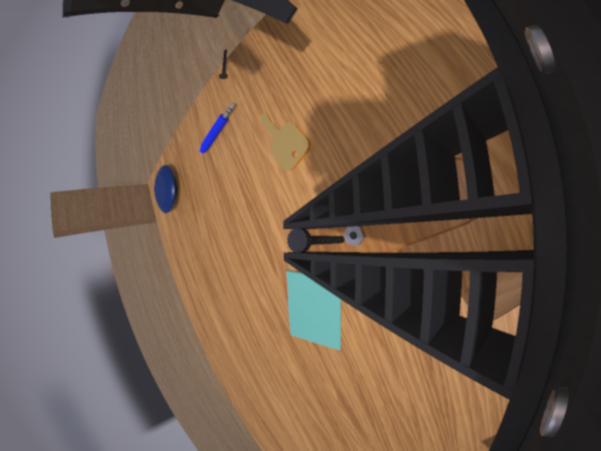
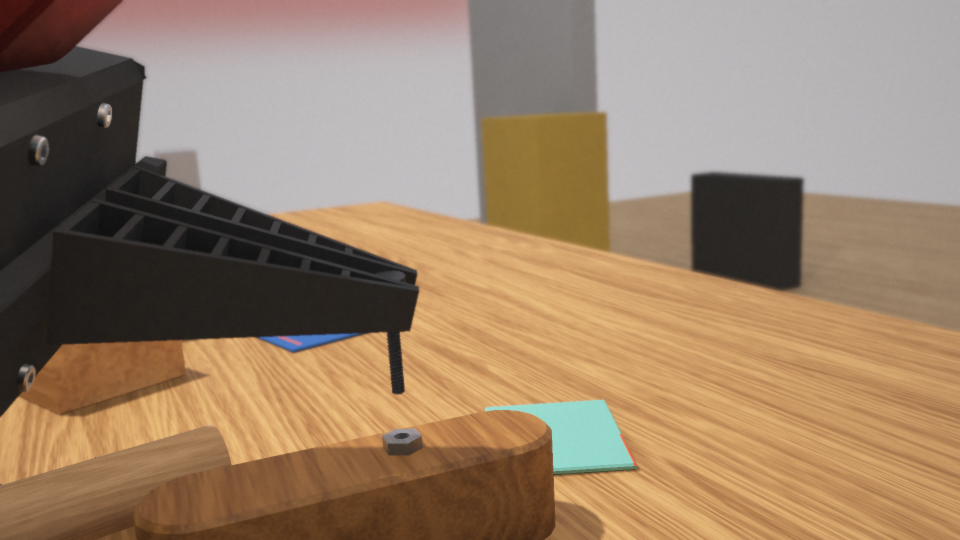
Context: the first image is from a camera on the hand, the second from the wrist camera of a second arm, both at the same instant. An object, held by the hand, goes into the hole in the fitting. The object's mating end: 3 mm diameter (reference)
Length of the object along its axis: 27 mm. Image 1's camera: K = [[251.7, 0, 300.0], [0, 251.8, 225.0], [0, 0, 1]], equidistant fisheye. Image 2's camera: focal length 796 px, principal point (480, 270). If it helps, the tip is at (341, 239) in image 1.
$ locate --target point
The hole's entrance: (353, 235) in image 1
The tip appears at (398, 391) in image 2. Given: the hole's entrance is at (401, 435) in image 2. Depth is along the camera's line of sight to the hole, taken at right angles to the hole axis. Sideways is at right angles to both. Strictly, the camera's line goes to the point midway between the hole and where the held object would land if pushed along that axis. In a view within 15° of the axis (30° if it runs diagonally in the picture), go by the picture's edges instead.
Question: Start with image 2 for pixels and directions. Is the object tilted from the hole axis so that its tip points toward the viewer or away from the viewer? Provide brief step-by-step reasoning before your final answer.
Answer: If it were straight, the object would be seen about 70° from end-on
It's seen about 61° from end-on
Its rear end leans 70 - 61 = 9° toward the viewer, so its tip points away from the viewer
=> away
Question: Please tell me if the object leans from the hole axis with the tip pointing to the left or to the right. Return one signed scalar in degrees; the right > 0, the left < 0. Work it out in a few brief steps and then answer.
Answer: Tip at (398, 391)
20 mm back along its center line: (391, 308)
If it were straight, that would be at (391, 303)
The difference has a component of 0.7 px to the left
At about 4.71 px/mm, that's 0.7 / 4.71 = 0.1 mm
Its rear end leans asin(0.1 / 20) = 0° that way
=> 0
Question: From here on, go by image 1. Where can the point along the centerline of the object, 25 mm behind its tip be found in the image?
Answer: (301, 240)
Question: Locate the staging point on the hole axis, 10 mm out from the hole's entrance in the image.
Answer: (342, 239)
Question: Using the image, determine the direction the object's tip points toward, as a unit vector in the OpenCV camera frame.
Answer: [0.60, 0.04, 0.80]
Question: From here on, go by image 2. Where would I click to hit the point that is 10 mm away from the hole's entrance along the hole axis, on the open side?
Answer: (398, 393)
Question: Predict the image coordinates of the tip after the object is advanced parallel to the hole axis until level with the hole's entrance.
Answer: (402, 436)
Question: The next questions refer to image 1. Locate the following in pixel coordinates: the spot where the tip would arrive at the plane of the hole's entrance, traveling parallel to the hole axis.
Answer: (353, 235)
